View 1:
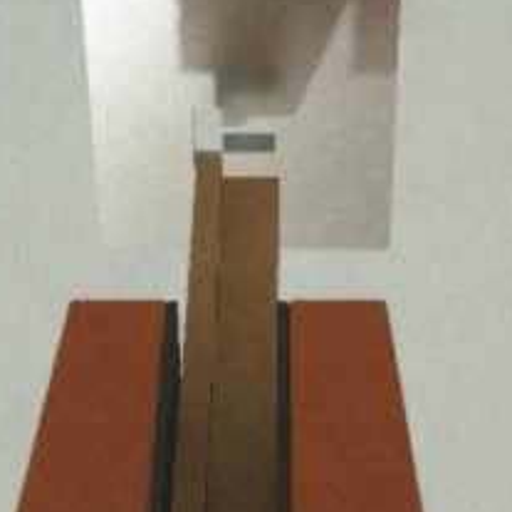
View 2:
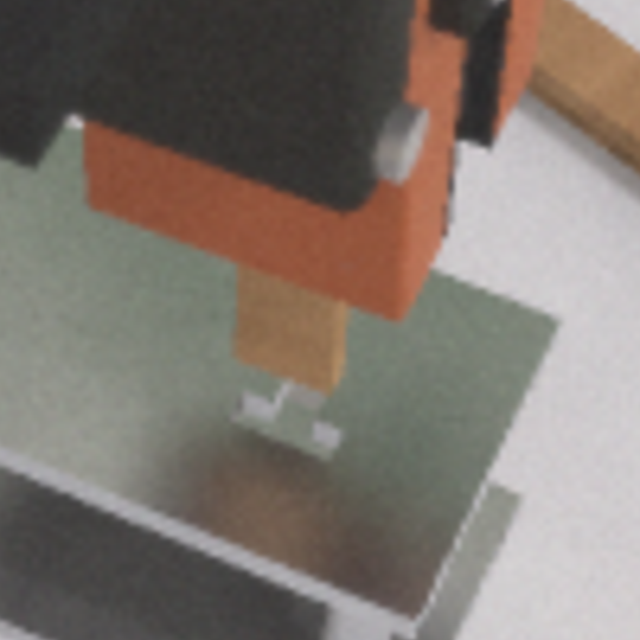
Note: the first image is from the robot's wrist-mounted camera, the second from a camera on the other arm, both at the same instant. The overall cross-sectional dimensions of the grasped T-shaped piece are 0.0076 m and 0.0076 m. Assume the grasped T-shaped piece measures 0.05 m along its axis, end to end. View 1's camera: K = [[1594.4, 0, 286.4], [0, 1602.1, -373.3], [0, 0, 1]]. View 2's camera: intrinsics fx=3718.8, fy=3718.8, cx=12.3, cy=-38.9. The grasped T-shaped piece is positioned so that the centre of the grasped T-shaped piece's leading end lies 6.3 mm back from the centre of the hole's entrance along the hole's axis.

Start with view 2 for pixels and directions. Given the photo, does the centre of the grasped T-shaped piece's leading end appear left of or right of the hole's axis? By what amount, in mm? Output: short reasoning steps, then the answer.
Leading end at [302, 341], hole at [300, 399]
Gap along the axis ≈ 6.3 mm
Pushed straight in, it lands at [295, 389]
Its miss has a component of 5.5 px left
Scale that way ≈ 13.5 px/mm
Offset = 5.5 / 13.5 = 0.4 mm
Answer: 0.4 mm left
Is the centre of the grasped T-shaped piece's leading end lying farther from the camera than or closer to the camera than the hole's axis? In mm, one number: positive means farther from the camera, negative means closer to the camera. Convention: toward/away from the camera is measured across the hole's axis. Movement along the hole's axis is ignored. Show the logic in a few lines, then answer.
View 2: leading end at [302, 341], hole at [300, 399]
View 1: leading end at [238, 185], hole at [234, 139]
Let g be the gap along the axis, d the offset away from view 2's camera, and s the offset to the right in view 2
s ≈ -0.4 mm
In view 2 it looks 4.2 mm out along the axis: 0.56 g + 0.83 d = 4.2
In view 1 it looks 4.0 mm out along the axis: 0.71 g - 0.24 d + 0.66 s = 4.0
Solving: g = 6.3 mm, d = 0.8 mm
Answer: 0.8
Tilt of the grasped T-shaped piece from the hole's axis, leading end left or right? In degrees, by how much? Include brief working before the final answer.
Leading end at [302, 341]
10 mm back along its center line: [308, 258]
If it were straight, that would be at [313, 261]
The difference has a component of 5.1 px left
At about 14.11 px/mm, that's 5.1 / 14.11 = 0.4 mm
Its back end leans asin(0.4 / 10) = 2° that way, so its leading end points right
Answer: 2° right
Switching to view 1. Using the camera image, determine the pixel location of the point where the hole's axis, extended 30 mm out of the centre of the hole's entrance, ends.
[220, 419]
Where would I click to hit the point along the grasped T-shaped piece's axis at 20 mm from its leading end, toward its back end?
[231, 366]
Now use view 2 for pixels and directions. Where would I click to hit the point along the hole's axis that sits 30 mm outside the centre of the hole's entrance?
[333, 153]
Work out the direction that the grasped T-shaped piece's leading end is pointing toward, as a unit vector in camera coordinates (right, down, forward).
[0.02, 0.67, 0.75]
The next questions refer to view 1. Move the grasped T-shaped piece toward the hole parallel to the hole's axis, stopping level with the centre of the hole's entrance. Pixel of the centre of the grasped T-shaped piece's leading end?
[240, 135]
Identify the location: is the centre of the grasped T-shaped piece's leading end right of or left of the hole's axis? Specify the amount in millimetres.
0.6 mm right
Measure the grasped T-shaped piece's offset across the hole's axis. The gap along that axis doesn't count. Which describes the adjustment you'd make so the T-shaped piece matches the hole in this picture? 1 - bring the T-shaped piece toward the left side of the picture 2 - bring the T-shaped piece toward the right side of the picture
1
